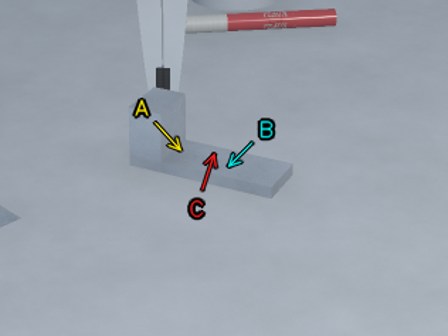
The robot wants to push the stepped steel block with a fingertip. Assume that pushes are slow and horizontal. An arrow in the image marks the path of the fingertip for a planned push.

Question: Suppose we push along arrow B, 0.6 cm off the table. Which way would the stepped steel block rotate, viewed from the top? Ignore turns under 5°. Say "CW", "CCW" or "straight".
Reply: CW
